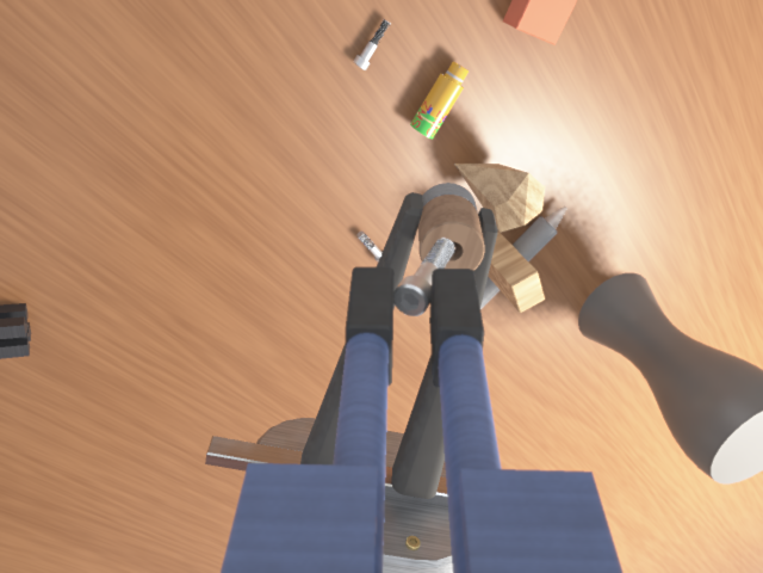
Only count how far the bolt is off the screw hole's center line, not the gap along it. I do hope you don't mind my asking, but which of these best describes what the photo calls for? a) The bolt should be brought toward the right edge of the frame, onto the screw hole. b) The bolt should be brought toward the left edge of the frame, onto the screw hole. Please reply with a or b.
a

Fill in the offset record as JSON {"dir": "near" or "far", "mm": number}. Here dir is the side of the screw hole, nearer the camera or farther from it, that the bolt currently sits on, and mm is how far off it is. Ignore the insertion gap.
{"dir": "near", "mm": 5.6}

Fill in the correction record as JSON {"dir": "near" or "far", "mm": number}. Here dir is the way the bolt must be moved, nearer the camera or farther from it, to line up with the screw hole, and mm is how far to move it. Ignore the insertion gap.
{"dir": "far", "mm": 5.6}

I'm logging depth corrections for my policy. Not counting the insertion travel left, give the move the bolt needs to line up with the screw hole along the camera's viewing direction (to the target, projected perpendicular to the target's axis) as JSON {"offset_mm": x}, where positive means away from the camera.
{"offset_mm": 5.6}

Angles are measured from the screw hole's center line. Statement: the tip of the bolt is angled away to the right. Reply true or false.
true

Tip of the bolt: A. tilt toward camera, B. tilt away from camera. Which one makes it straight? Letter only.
A
